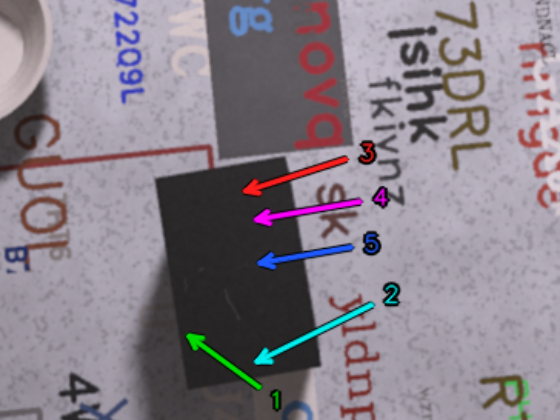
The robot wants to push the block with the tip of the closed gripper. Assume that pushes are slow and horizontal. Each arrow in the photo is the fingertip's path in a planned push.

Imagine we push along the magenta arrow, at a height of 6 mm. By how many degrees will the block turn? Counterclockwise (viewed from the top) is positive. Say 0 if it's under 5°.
19
